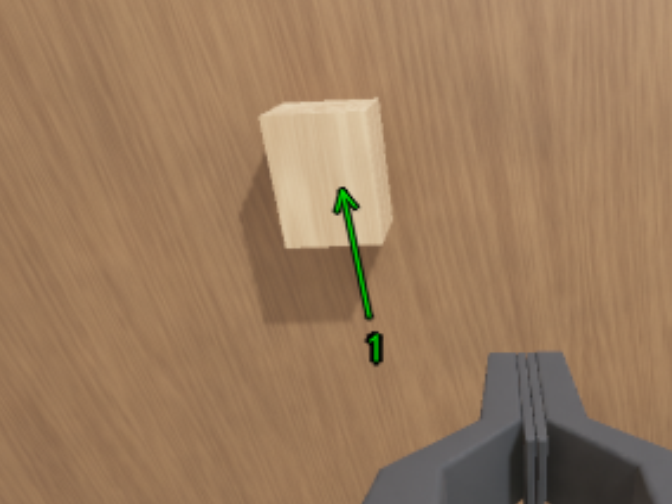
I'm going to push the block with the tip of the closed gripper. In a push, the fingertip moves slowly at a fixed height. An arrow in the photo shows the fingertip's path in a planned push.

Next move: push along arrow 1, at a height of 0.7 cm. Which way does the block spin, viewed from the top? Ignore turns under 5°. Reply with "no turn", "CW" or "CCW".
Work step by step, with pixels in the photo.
The push goes from [369, 316] to [342, 190].
In the photo, it goes mostly up.
The center of mass is at [332, 173]. Projected to the push's height, it's at [336, 168].
The push's line passes through the center of mass.
Pushing up, through the center of mass, slides it with almost no turn.
Answer: no turn
